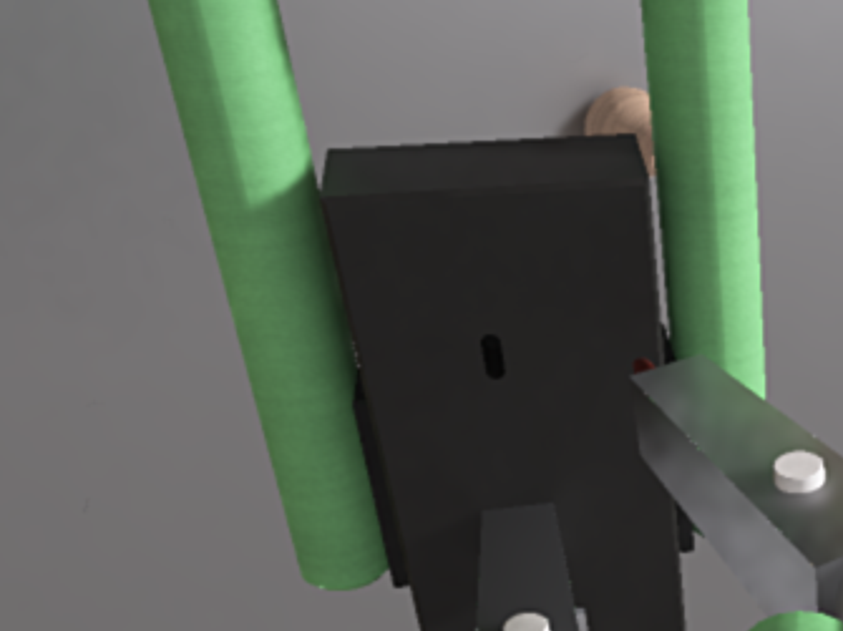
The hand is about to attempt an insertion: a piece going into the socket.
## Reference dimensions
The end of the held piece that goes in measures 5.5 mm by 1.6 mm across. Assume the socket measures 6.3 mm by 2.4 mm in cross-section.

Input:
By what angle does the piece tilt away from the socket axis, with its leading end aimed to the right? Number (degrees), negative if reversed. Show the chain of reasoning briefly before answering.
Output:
Leading end at (638, 373)
30 mm back along its center line: (761, 493)
If it were straight, that would be at (670, 508)
The difference has a component of 93.0 px to the right
At about 9.43 px/mm, that's 93.0 / 9.43 = 9.9 mm
Its rear end leans asin(9.9 / 30) = 19° that way, so its leading end points to the left
Answer: -19
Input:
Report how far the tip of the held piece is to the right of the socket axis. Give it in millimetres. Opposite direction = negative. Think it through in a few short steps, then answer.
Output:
Leading end at (638, 373), socket at (493, 357)
Gap along the axis ≈ 8.4 mm
Pushed straight in, it lands at (631, 341)
Its miss has a component of 139.2 px to the right
Scale that way ≈ 8.21 px/mm
Offset = 139.2 / 8.21 = 17.0 mm
Answer: 17.0
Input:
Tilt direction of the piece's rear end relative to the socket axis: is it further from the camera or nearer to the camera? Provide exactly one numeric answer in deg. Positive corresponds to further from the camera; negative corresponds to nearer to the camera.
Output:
1
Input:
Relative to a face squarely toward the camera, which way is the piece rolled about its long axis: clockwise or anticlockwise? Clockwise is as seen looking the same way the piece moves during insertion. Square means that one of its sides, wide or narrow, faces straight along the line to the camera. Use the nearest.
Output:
clockwise
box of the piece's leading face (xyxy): [633, 358, 644, 388]
